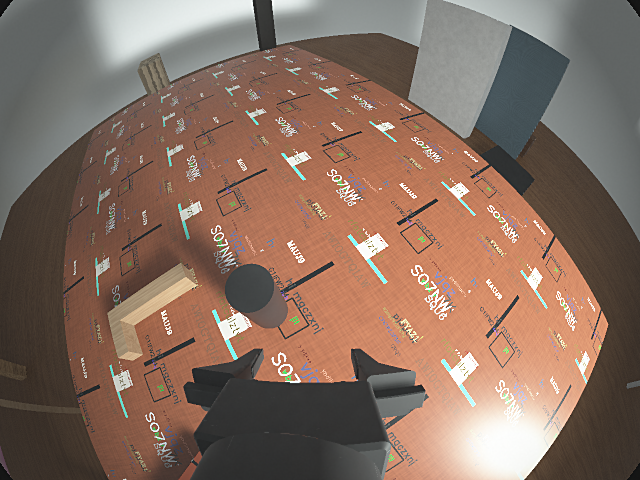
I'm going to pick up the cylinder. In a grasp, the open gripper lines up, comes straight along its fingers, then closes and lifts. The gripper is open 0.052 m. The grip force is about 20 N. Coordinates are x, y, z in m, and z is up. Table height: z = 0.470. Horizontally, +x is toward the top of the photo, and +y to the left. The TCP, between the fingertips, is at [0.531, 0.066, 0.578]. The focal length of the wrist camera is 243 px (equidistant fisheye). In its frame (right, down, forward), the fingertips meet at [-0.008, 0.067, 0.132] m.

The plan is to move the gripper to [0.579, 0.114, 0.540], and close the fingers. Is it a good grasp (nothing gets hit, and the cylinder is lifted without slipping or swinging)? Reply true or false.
true

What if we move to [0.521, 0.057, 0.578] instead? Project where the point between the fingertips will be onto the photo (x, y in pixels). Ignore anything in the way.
[322, 370]

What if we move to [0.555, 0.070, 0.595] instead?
[297, 309]

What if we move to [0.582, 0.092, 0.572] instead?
[271, 278]

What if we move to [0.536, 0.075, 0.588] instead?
[290, 344]

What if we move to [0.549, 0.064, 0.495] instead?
[315, 339]

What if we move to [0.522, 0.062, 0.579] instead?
[313, 369]

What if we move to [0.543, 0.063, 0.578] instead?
[311, 334]

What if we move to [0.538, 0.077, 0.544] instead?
[294, 346]
